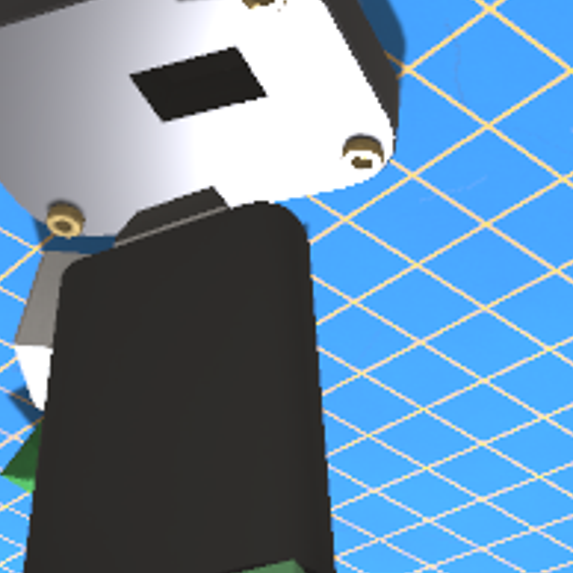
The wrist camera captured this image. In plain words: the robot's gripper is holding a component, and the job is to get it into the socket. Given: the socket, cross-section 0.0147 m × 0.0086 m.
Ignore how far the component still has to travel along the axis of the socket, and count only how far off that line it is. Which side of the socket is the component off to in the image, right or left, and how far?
Right, 1.9 mm

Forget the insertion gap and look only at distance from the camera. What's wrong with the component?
Too far from the camera.

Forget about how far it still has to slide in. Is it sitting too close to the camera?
No

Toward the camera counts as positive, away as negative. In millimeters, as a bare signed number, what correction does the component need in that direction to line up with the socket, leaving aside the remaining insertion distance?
1.4

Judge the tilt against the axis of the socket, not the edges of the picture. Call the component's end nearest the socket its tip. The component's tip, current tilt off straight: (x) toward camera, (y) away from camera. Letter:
y

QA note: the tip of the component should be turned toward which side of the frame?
Right

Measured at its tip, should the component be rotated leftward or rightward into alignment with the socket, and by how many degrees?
Rightward, 8°
